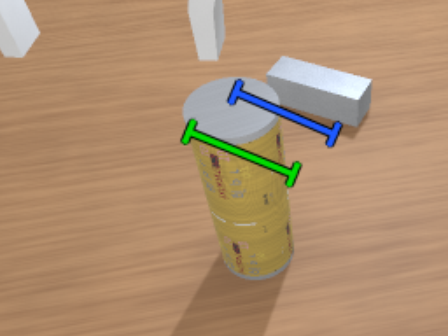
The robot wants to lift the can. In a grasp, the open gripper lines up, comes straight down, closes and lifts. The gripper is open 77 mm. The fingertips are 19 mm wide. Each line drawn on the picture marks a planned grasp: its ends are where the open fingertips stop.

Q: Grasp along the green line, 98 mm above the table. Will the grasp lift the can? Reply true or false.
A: true
